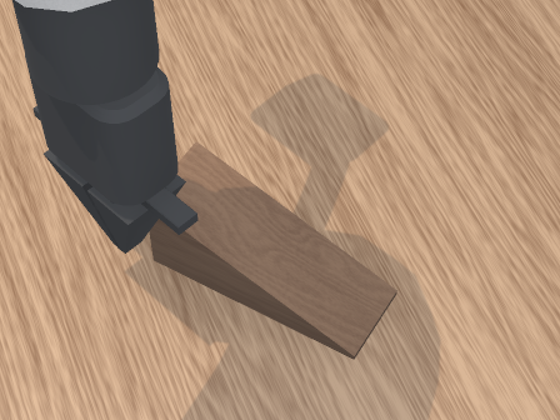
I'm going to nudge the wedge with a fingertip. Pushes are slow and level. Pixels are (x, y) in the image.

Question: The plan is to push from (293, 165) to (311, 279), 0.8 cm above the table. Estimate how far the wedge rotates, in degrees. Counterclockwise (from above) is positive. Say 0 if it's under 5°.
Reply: -26
